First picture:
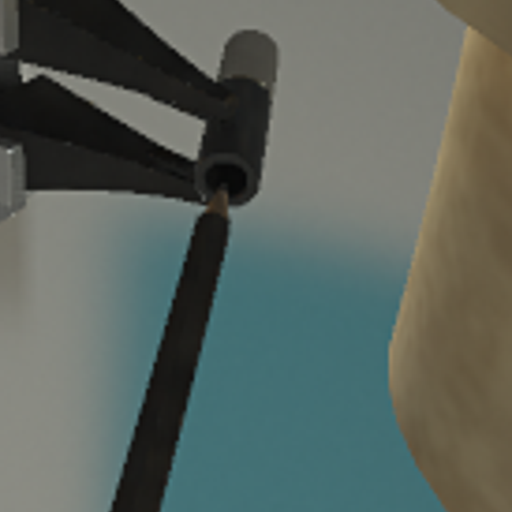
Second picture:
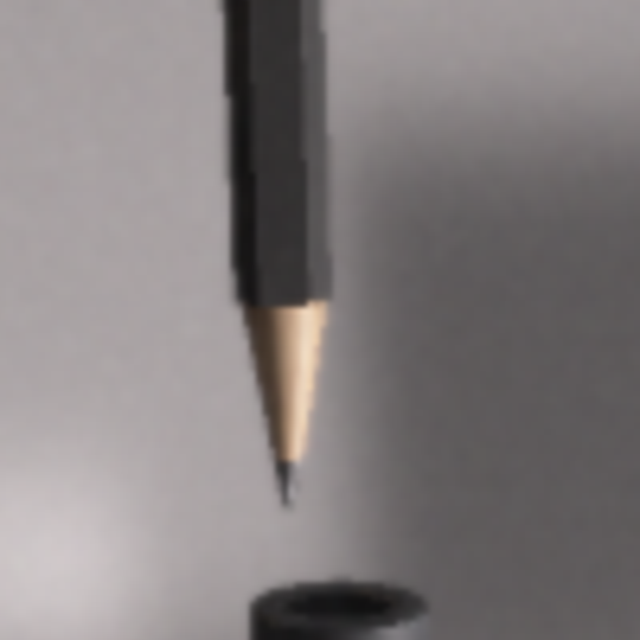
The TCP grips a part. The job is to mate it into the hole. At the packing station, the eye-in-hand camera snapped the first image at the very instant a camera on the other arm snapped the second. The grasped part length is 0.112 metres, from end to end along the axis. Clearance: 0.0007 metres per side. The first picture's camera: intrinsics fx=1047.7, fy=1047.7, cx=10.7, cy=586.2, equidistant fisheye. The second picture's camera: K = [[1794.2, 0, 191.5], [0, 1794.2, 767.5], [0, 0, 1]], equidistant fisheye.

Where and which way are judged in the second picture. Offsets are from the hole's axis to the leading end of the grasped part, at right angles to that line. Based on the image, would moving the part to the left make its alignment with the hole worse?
Yes
